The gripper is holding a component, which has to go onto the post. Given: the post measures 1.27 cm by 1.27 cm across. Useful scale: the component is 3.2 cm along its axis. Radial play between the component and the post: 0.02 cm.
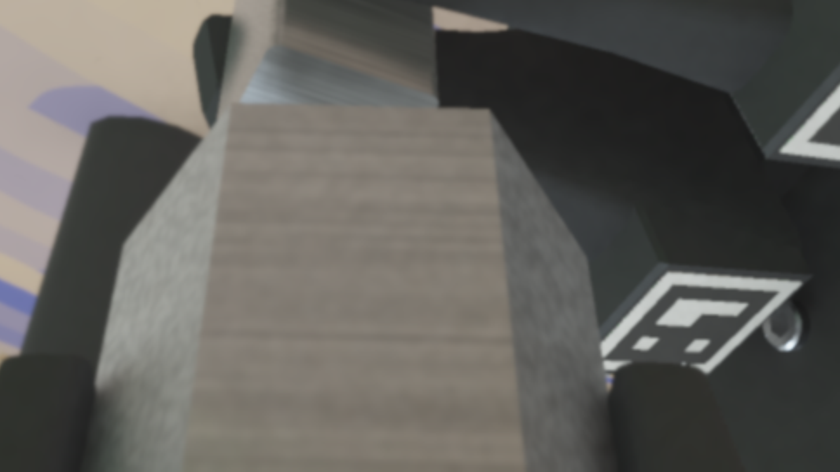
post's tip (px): (322, 131)
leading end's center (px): (355, 247)
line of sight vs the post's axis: 45°
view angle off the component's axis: 50°
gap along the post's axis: 10.7 mm
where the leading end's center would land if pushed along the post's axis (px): (357, 128)
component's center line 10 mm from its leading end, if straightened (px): (352, 383)

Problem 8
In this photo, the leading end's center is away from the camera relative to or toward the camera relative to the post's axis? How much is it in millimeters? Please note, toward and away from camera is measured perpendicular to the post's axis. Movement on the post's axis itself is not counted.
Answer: toward, 0.4 mm

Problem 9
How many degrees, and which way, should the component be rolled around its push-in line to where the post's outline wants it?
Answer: 22° clockwise.

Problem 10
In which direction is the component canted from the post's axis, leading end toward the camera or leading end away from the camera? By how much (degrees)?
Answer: 0°

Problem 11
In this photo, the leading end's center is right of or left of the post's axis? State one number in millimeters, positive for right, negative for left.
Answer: 2.5

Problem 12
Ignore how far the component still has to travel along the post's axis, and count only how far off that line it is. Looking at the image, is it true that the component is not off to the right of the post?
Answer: No
